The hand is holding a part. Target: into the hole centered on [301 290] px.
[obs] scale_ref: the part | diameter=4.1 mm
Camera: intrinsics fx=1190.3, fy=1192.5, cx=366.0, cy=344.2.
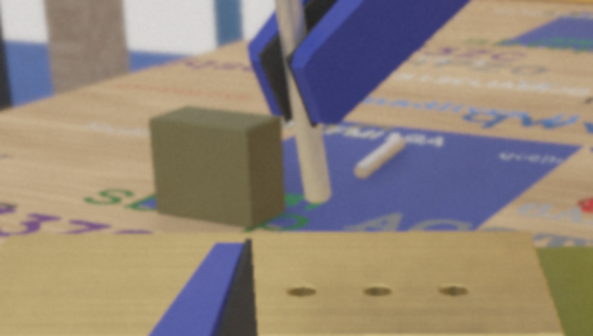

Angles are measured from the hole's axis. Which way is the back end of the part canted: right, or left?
It's canted left.
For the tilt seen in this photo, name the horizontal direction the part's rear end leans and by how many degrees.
Left, 6.7°
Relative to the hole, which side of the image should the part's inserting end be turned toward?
Left
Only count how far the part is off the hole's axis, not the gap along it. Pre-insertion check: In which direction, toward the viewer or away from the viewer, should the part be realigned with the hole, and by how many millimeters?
Toward the viewer, 14 mm
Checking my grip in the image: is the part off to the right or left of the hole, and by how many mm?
Right, 3 mm
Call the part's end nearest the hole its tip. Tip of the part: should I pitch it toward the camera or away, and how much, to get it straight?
Toward, 4.7°
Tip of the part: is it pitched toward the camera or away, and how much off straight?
Away, 4.7°
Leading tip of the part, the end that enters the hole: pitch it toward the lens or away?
Toward the lens
